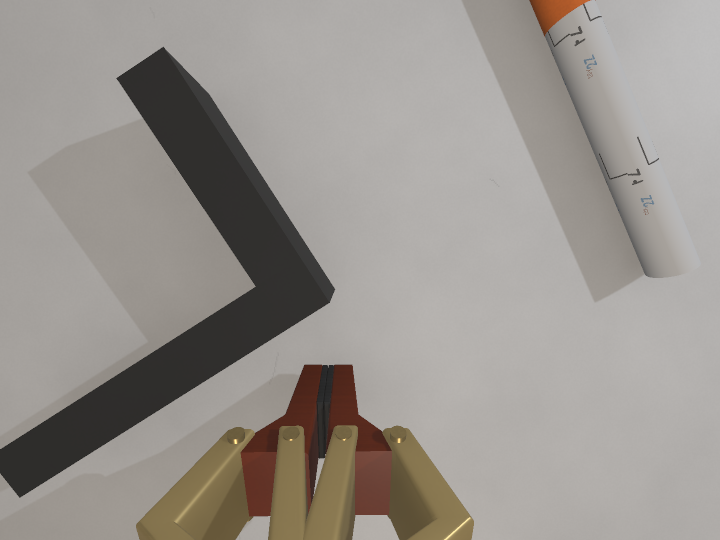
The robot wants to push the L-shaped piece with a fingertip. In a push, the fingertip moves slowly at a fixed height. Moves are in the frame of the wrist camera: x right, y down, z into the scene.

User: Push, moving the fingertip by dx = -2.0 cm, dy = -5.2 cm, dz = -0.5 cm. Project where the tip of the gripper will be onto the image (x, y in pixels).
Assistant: (275, 261)

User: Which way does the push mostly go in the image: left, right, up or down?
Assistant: up

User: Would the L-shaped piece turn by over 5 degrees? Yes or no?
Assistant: Yes

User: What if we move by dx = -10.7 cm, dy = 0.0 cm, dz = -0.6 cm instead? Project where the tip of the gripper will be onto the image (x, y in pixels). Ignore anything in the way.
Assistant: (48, 395)

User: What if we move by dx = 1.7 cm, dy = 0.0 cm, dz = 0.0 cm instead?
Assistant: (370, 390)

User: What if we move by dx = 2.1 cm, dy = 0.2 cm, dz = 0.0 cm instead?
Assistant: (380, 395)
